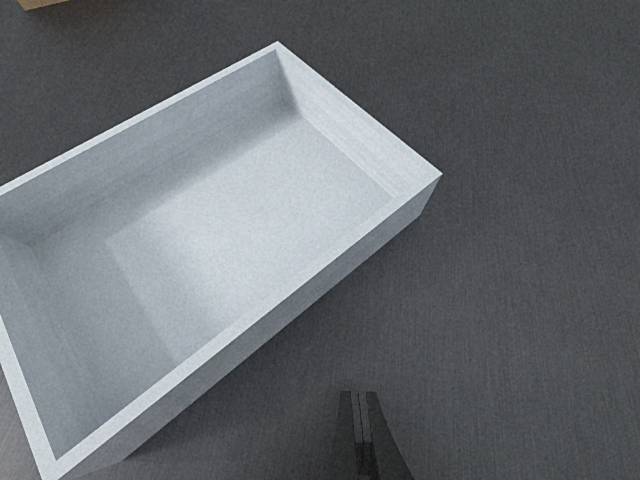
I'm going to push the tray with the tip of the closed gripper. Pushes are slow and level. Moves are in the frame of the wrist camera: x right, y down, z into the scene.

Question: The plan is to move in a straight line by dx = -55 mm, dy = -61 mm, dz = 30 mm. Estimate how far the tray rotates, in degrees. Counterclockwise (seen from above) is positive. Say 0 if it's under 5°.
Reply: 0

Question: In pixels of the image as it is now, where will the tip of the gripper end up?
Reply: (219, 224)

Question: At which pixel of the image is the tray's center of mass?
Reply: (217, 221)

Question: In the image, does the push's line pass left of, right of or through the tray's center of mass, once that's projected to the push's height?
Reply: Through it
